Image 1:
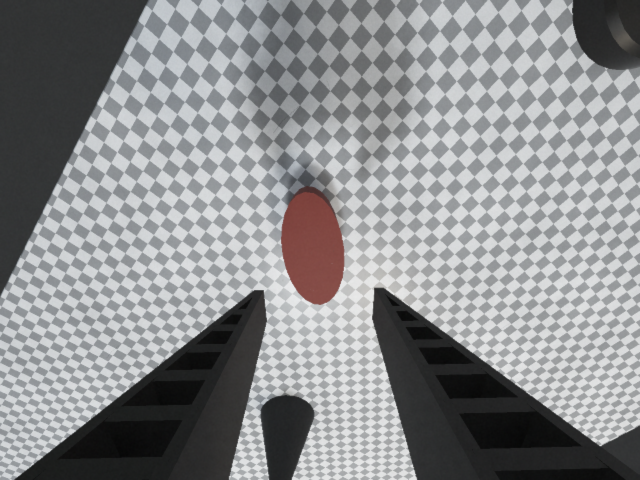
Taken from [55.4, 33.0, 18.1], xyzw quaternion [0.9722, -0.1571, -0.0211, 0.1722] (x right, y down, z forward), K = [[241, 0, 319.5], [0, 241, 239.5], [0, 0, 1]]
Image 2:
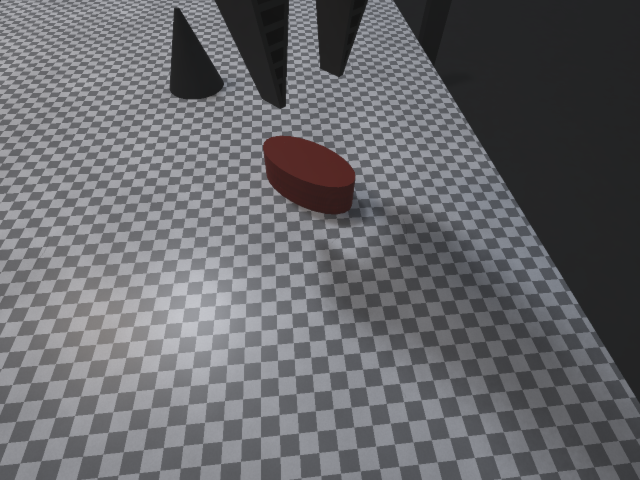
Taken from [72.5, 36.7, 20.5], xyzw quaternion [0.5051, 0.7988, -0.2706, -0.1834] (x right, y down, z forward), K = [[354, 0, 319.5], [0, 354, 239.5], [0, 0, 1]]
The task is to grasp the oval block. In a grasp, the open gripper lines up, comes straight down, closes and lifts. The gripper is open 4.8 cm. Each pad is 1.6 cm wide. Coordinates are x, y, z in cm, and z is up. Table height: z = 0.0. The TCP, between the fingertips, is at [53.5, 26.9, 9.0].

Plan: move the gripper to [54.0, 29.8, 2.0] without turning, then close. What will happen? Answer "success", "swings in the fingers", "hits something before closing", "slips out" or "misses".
success
